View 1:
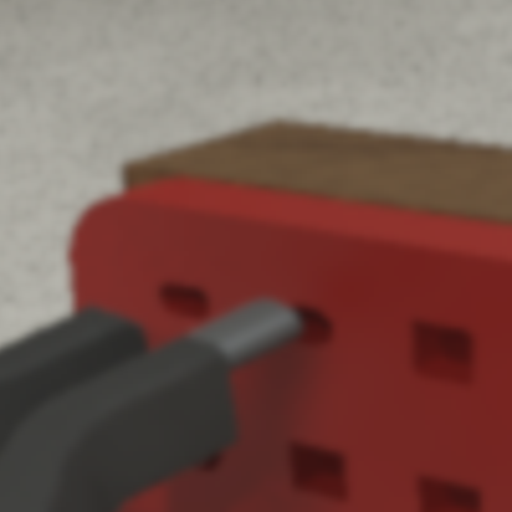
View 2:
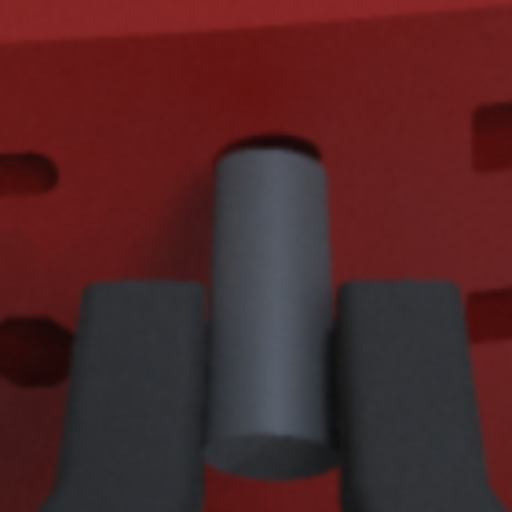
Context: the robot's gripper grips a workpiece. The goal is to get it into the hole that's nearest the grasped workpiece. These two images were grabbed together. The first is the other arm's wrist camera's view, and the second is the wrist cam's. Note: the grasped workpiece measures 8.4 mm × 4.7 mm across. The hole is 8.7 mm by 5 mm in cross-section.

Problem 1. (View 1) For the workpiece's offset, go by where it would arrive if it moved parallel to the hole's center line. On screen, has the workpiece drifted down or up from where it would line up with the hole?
Up
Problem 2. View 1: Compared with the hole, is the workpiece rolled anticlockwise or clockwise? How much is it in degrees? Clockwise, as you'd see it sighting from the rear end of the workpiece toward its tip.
9° clockwise
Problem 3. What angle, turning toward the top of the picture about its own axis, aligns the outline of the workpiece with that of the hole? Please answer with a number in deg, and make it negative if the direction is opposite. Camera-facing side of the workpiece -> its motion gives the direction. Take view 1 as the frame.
9
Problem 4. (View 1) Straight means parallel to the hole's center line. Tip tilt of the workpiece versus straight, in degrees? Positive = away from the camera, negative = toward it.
-6°
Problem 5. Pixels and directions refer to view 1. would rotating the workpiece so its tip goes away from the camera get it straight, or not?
yes
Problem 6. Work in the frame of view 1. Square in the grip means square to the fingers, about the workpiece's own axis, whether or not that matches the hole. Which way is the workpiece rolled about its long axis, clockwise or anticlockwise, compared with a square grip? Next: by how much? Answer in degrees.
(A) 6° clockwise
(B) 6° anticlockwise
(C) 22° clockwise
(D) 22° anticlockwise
A
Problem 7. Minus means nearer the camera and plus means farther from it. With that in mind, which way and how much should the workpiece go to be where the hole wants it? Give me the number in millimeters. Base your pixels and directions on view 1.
+1.0 mm
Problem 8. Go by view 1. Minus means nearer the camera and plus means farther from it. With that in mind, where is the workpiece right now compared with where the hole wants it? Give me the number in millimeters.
-1.0 mm
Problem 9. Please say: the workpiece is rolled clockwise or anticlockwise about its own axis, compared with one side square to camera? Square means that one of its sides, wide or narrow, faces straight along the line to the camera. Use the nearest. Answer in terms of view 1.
clockwise
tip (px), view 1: [276, 319]
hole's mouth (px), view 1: [306, 325]
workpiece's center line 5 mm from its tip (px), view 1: [246, 334]
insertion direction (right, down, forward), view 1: [0.63, -0.37, 0.69]
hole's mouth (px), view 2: [266, 160]
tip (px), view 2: [270, 173]
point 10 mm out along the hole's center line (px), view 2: [276, 234]
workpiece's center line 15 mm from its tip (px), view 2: [271, 315]
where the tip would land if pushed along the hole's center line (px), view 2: [265, 137]
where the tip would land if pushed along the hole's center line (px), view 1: [305, 308]
